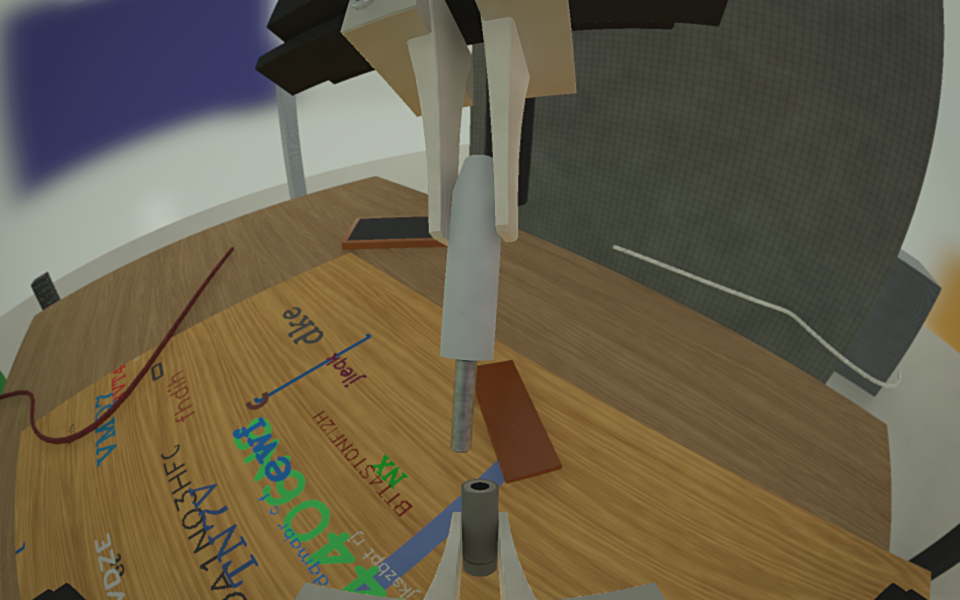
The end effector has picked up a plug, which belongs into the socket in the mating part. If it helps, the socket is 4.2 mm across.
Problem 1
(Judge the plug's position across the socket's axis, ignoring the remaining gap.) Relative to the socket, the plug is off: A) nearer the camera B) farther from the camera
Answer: A

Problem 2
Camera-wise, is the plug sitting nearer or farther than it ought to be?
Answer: nearer

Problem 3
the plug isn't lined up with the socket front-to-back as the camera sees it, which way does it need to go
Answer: back, away from the camera

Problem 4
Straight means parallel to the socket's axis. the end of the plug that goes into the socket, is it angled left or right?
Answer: left

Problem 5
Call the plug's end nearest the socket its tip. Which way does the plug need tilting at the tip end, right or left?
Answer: Right

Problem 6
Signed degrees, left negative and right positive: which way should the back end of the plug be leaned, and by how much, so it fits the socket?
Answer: -4°

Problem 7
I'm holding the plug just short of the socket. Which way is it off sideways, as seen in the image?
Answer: Left.
